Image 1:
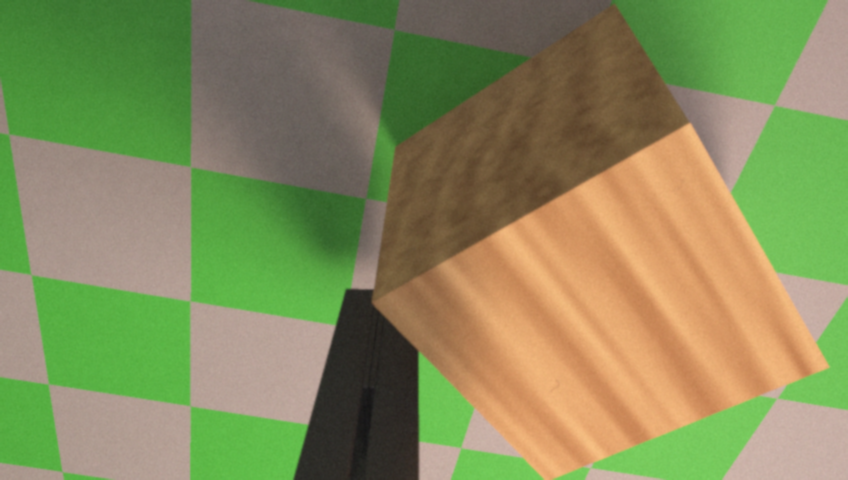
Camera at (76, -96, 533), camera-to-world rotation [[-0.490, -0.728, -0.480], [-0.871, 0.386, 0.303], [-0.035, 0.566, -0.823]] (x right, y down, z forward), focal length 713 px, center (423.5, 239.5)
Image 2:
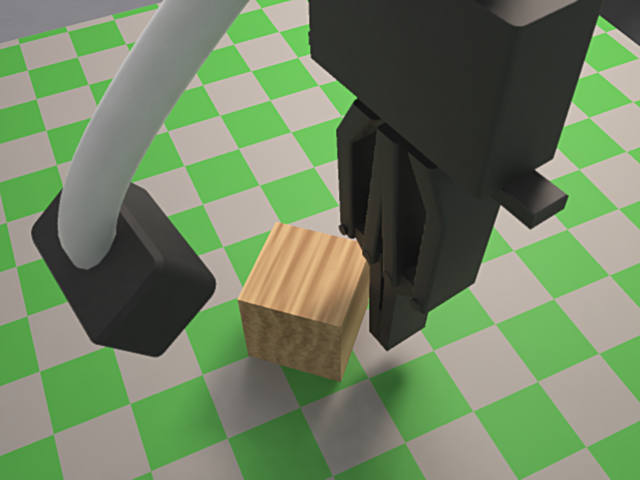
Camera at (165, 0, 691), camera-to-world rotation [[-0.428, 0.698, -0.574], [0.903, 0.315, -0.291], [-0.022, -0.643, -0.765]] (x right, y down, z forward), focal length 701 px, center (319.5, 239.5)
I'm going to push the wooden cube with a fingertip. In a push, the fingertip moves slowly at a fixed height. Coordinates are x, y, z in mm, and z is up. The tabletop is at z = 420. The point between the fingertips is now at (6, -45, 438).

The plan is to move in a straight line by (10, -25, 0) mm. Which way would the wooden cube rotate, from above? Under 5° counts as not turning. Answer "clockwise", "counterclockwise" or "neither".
clockwise

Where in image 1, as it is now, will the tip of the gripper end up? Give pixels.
(485, 239)

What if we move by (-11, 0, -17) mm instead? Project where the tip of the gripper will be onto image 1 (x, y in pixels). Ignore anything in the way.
(417, 314)

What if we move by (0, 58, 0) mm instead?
(140, 433)
